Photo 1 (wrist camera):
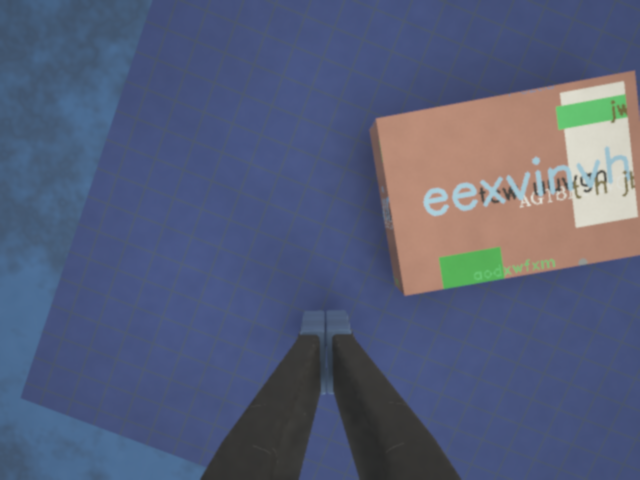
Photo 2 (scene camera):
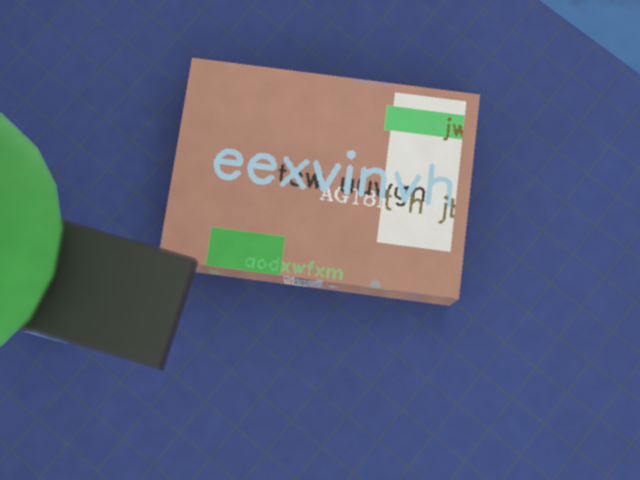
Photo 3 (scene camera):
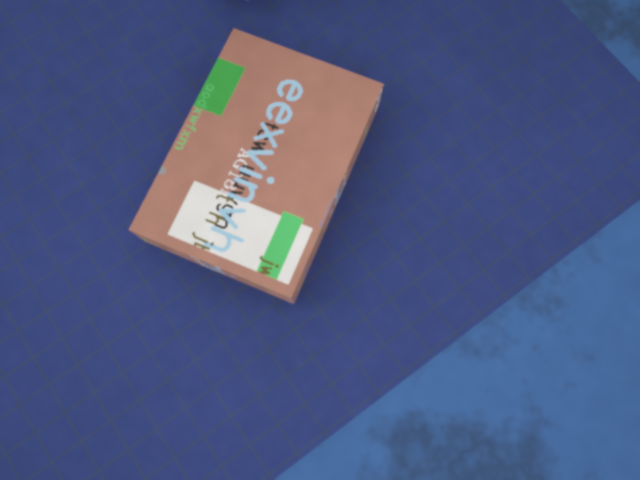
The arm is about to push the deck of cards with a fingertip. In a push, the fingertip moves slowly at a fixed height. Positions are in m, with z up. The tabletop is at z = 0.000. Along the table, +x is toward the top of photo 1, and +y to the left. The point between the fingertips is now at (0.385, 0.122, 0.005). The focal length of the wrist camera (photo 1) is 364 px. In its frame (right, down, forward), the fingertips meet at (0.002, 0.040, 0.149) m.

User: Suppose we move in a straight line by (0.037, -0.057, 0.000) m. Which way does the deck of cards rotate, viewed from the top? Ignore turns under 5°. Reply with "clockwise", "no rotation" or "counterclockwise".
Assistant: counterclockwise

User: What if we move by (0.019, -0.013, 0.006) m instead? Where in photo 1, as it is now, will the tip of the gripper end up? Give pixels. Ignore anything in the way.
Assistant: (358, 296)
